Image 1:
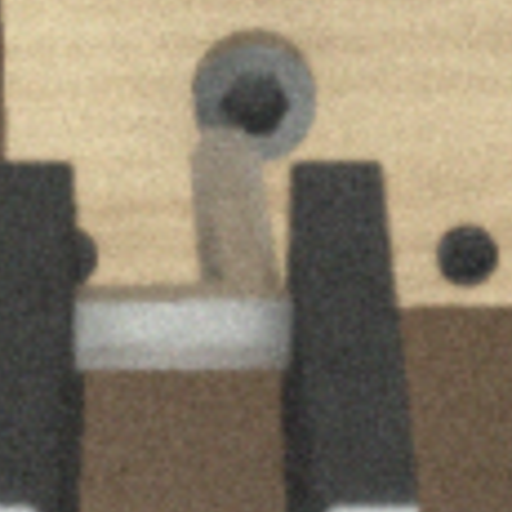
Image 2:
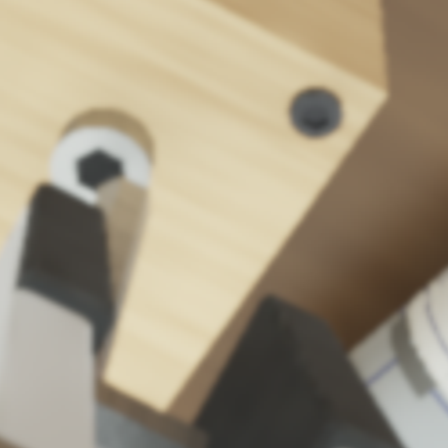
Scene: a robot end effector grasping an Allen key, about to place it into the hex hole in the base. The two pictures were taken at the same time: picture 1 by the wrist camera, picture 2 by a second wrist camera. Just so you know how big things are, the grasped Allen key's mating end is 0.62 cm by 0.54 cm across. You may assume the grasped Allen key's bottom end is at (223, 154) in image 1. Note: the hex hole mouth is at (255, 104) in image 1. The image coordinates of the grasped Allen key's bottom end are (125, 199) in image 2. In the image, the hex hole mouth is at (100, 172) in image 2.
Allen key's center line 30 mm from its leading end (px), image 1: (241, 298)
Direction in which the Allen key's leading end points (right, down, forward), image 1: [-0.03, -0.32, 0.95]
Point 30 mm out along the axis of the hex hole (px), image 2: (49, 334)
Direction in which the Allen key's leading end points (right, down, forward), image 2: [0.18, -0.42, 0.89]
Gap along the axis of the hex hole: 7 mm
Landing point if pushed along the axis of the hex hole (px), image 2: (133, 168)
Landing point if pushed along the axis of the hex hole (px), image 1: (222, 130)

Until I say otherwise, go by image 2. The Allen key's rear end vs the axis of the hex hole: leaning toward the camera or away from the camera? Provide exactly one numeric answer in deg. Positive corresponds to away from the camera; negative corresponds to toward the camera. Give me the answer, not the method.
-2

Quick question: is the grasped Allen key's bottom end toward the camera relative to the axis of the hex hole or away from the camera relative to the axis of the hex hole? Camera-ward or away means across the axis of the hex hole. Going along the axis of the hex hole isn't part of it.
Toward

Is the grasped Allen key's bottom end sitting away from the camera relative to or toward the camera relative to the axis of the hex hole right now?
Toward
